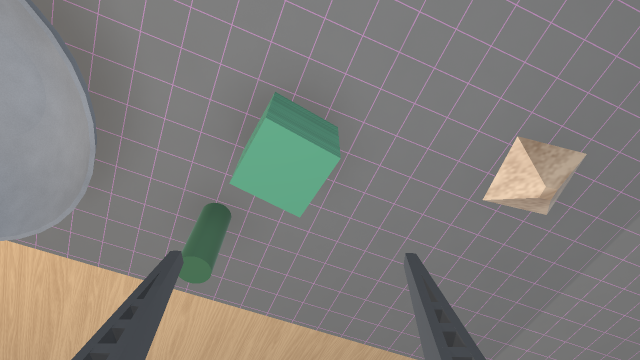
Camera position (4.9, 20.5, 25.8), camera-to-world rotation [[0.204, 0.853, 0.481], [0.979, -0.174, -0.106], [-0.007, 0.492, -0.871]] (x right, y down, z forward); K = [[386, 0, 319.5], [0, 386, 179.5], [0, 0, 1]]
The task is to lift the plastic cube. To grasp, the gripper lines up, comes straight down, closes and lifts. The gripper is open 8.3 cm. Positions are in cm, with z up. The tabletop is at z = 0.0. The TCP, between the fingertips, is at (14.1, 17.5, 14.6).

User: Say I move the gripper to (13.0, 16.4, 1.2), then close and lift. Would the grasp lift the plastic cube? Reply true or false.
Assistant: false

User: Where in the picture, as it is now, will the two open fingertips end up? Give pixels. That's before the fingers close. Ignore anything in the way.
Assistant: (224, 112) and (349, 113)

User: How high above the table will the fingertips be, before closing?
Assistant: 1.2 cm

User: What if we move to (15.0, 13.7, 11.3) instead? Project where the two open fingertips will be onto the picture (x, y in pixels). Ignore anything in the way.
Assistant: (135, 235) and (311, 237)

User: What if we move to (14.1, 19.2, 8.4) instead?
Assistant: (252, 170) and (415, 172)

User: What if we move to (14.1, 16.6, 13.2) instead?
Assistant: (171, 236) and (375, 238)

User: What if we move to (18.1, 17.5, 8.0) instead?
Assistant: (245, 231) and (389, 233)

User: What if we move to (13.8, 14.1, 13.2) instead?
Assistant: (113, 239) and (315, 242)

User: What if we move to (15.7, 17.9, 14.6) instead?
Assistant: (206, 286) and (417, 289)

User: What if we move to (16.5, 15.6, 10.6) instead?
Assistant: (189, 245) and (355, 246)

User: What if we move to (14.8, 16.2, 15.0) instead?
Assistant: (155, 282) and (374, 284)
